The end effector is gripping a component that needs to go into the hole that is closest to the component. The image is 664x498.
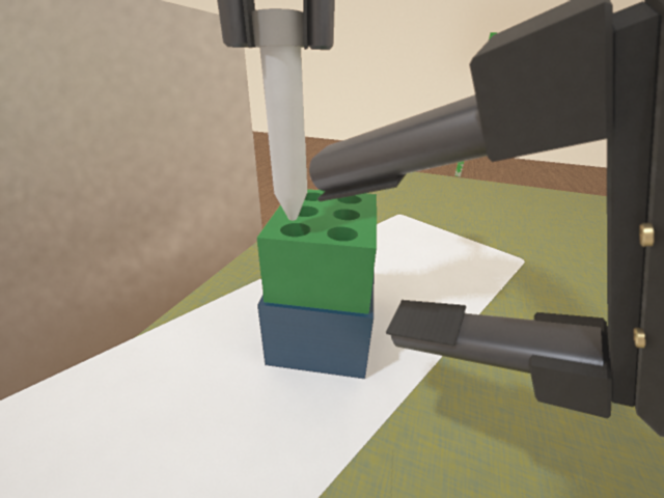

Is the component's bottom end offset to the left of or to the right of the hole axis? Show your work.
Tip at (292, 218), hole at (295, 229)
Gap along the axis ≈ 10.2 mm
Pushed straight in, it lands at (293, 231)
Its miss has a component of 2.4 px left
Scale that way ≈ 1.39 px/mm
Offset = 2.4 / 1.39 = 1.7 mm
So: left
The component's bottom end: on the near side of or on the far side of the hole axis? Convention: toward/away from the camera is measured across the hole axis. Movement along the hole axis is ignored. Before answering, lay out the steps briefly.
Tip at (292, 218), hole at (295, 229)
Gap along the axis ≈ 10.2 mm
Pushed straight in, it lands at (293, 231)
Its miss has a component of 1.8 px to the near side
Scale that way ≈ 0.63 px/mm
Offset = 1.8 / 0.63 = 2.9 mm
So: near side
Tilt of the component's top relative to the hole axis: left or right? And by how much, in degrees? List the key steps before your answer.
Tip at (292, 218)
50 mm back along its center line: (287, 144)
If it were straight, that would be at (290, 144)
The difference has a component of 2.5 px left
At about 1.63 px/mm, that's 2.5 / 1.63 = 1.5 mm
Its top leans asin(1.5 / 50) = 2° that way, so its tip points right
So: left, 2°
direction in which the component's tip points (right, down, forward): [0.01, 0.86, 0.52]
